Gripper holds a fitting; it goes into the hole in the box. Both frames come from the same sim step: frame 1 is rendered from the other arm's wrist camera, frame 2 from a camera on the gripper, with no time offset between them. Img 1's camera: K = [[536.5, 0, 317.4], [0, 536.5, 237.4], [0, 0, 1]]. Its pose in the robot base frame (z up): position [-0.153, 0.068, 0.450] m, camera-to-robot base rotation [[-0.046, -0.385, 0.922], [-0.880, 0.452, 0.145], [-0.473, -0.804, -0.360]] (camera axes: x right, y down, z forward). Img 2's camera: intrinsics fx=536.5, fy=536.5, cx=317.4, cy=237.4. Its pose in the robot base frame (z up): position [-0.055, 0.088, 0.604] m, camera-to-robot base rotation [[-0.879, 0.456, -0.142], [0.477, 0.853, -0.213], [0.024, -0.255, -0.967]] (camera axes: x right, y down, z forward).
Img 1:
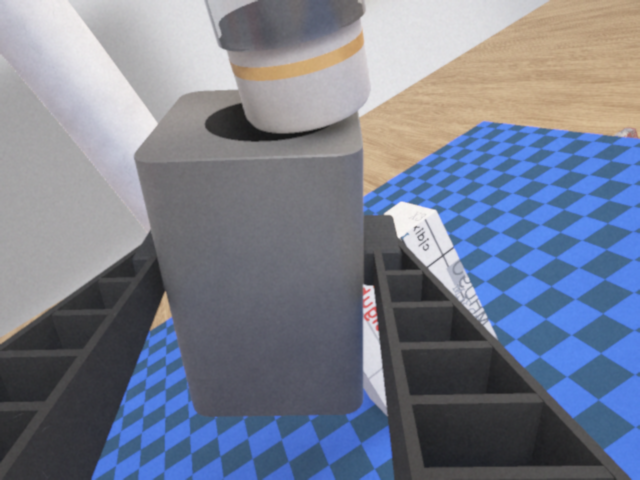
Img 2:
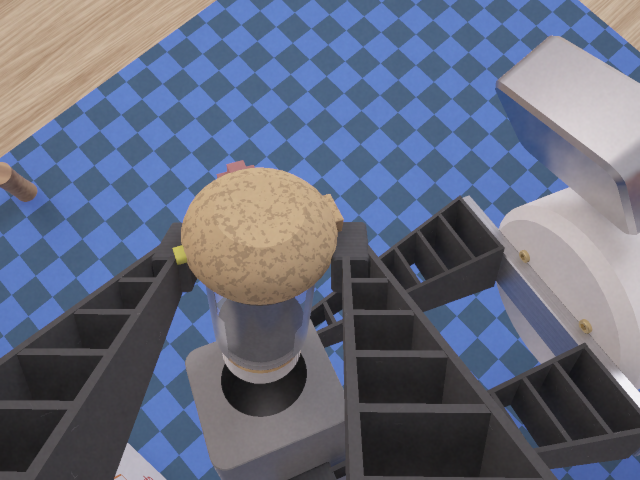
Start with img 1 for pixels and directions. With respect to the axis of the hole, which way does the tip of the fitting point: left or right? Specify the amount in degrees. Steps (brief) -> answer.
Tip at (309, 104)
10 mm back along its center line: (297, 53)
If it were straight, that would be at (306, 50)
The difference has a component of 8.9 px left
At about 5.5 px/mm, that's 8.9 / 5.5 = 1.6 mm
Its rear end leans asin(1.6 / 10) = 9° that way, so its tip points right
So: 9° right
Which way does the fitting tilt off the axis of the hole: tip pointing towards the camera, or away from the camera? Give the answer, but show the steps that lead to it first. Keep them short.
Tip at (309, 104)
10 mm back along its center line: (297, 53)
If it were straight, that would be at (306, 50)
The difference has a component of 0.8 px towards the camera
At about 1.22 px/mm, that's 0.8 / 1.22 = 0.7 mm
Its rear end leans asin(0.7 / 10) = 4° that way, so its tip points away from the camera
So: Away
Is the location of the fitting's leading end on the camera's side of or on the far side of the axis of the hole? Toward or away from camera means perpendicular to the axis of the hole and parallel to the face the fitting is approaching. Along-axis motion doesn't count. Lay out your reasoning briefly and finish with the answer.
Img 1: tip at (309, 104), hole at (271, 117)
Img 2: tip at (261, 346), hole at (263, 374)
Let g be the gap along the axis, d the offset away from img 1's camera, and s the offset to the right in img 1
s ≈ 7.6 mm
In img 1 it looks 1.8 mm out along the axis: 0.95 g + 0.31 d - 0.01 s = 1.8
In img 2 it looks 1.6 mm across the axis (right is positive): -0.99 d - 0.16 s = 1.6
Solving: g = 2.9 mm, d = -2.8 mm
So: Camera's side
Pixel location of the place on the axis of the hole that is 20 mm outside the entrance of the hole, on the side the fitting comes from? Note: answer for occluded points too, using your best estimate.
(261, 9)
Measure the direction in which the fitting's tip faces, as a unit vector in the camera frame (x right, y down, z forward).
[0.20, 0.80, 0.57]
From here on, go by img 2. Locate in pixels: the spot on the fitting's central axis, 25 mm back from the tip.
(261, 309)
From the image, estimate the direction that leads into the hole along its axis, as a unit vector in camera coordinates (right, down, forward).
[0.05, 0.65, 0.75]
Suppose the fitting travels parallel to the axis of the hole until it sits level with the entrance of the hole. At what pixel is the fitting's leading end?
(262, 351)
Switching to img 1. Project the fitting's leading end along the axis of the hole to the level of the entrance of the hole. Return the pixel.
(309, 119)
